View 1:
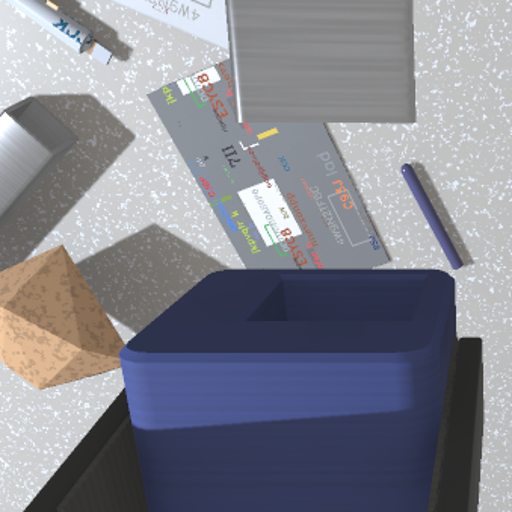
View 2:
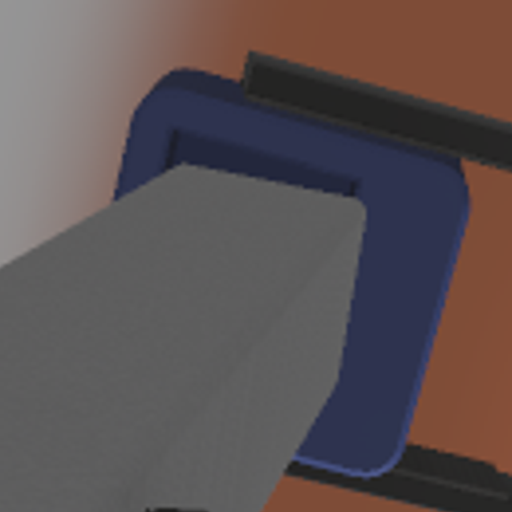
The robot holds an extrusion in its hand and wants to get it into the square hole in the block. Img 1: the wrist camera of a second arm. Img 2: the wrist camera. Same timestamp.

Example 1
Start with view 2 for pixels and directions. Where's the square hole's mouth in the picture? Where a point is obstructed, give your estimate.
(242, 248)
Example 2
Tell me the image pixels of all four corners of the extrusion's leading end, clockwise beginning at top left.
(172, 161), (368, 201), (335, 393), (143, 355)
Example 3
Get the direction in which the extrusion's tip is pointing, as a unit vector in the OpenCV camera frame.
[0.03, -0.30, 0.95]
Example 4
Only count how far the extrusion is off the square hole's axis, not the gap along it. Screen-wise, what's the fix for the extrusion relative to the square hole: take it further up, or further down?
Take it further down on the screen.
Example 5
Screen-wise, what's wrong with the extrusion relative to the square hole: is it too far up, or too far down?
It's too far up on the screen.
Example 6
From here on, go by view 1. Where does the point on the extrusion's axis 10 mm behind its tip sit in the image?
(328, 34)
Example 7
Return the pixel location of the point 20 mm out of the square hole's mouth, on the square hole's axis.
(328, 142)
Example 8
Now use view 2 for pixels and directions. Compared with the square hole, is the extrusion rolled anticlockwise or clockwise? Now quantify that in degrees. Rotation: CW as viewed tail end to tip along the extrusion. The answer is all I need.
5.1° anticlockwise
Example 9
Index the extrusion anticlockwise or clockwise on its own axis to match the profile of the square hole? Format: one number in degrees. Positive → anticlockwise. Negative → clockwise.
-5.1
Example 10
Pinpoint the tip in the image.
(254, 279)
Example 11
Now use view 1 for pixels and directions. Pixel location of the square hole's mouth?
(340, 295)
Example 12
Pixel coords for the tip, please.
(333, 122)
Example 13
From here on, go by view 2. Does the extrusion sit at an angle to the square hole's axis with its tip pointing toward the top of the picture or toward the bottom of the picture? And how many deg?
1.9° down
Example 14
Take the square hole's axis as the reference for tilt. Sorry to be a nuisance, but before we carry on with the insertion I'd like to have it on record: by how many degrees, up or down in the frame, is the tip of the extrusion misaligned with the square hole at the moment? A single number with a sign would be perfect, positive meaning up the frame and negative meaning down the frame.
-1.9°
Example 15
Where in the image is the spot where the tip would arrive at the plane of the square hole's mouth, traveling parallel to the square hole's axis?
(264, 242)
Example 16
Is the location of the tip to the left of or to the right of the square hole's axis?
Right
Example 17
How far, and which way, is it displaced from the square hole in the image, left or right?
2 mm right
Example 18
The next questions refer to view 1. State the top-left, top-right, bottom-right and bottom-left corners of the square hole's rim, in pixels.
(282, 275), (424, 275), (408, 319), (242, 319)
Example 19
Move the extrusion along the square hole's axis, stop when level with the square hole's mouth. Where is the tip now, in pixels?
(346, 300)
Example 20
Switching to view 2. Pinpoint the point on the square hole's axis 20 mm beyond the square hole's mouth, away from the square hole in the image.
(232, 280)
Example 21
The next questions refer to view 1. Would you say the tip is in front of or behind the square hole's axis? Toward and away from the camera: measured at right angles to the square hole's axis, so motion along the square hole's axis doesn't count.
In front
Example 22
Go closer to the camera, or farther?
Farther.
